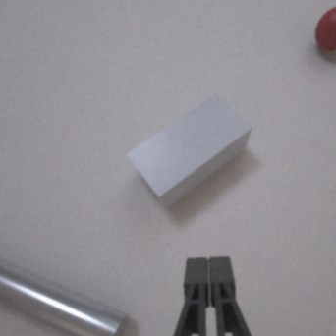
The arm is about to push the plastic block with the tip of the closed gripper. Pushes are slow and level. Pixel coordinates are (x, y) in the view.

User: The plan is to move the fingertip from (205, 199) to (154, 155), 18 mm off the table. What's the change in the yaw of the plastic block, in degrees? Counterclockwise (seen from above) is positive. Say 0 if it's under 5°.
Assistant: -43
